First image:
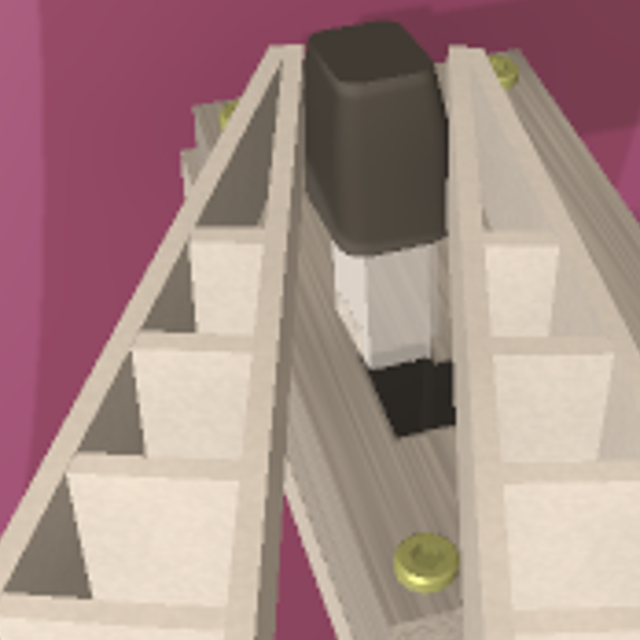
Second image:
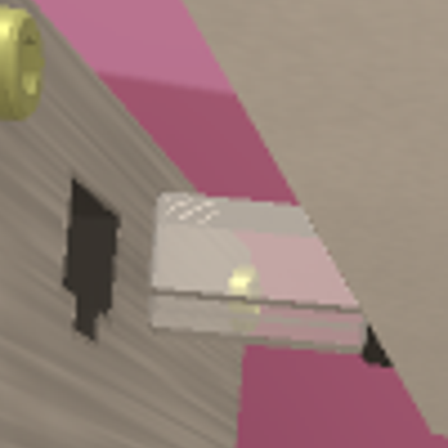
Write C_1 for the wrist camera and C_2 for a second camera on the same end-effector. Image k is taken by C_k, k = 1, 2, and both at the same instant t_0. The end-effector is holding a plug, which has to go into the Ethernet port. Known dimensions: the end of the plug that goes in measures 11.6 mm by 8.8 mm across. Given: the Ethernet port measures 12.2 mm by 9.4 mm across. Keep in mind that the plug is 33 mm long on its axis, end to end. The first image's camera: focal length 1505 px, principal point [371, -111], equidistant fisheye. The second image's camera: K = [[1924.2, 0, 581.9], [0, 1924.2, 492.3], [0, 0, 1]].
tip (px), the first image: [382, 334]
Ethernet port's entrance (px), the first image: [410, 389]
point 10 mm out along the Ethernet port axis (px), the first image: [413, 322]
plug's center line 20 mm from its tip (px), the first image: [375, 171]
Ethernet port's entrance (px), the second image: [91, 250]
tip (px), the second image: [156, 253]
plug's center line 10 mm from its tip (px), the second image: [299, 267]
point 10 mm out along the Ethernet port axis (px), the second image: [239, 259]
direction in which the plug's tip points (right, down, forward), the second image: [-0.98, -0.08, -0.16]
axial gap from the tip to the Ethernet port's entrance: 3 mm
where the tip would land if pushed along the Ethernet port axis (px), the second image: [115, 251]
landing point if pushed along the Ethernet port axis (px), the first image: [382, 353]
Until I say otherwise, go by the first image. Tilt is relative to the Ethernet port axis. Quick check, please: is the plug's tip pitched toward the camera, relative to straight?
Yes
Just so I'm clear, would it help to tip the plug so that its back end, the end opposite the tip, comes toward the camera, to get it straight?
Yes
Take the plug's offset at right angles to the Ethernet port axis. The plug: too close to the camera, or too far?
Too far
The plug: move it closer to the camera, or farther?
Closer
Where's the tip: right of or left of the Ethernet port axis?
left
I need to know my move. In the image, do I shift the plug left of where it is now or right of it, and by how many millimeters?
Right of it, 3 mm
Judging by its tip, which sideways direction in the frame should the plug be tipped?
Left
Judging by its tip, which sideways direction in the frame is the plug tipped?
Right
